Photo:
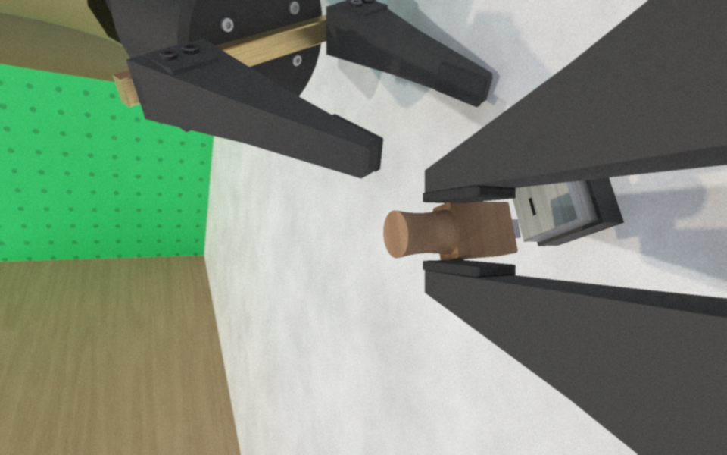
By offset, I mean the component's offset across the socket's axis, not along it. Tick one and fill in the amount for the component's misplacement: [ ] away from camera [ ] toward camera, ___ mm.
Toward camera, 5.0 mm

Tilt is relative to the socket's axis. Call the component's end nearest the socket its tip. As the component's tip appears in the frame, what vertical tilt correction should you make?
Tip tilted down

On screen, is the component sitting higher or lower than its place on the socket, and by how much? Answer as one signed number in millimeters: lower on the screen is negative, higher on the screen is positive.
-6.3 mm

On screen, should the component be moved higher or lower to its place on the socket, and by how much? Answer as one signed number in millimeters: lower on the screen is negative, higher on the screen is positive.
+6.3 mm

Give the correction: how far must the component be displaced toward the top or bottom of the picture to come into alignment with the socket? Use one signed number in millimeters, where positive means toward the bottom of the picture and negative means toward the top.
-6.3 mm

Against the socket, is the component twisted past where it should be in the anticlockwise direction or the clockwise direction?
clockwise

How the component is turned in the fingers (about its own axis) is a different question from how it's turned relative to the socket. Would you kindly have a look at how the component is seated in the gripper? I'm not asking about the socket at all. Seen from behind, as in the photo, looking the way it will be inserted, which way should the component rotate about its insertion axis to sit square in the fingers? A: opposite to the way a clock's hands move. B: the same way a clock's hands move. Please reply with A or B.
B

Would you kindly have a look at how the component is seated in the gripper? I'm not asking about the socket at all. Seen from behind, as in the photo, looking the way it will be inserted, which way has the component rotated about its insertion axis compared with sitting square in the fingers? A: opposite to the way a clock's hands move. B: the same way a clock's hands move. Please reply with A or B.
A
